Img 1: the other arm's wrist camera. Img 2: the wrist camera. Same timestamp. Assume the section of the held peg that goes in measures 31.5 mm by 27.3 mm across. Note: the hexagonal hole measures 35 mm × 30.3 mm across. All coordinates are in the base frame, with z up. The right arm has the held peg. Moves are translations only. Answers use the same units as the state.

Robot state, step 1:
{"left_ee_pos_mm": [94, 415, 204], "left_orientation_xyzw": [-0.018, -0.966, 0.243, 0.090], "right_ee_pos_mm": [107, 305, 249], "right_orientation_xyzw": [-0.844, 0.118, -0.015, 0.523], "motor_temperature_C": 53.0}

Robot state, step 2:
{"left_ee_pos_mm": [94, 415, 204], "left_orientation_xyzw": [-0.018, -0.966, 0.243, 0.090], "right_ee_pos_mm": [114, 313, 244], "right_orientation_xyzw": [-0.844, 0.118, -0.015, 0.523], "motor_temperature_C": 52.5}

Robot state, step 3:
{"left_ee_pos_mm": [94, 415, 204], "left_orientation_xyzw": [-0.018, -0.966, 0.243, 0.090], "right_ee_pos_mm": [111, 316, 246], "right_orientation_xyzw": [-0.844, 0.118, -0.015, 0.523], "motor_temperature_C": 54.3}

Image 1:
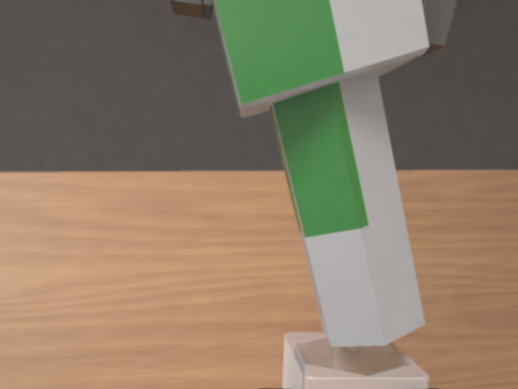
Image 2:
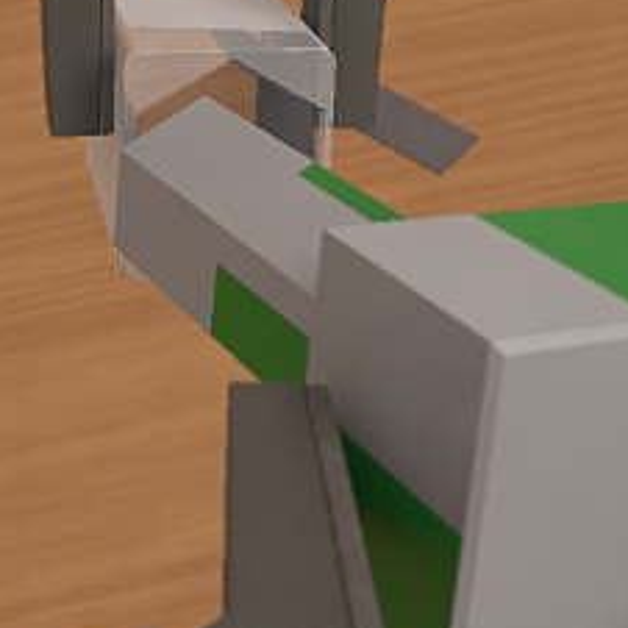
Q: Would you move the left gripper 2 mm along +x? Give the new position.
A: [96, 415, 204]
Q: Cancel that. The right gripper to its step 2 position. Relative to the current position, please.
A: [3, -3, -2]
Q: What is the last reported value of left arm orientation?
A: [-0.018, -0.966, 0.243, 0.090]
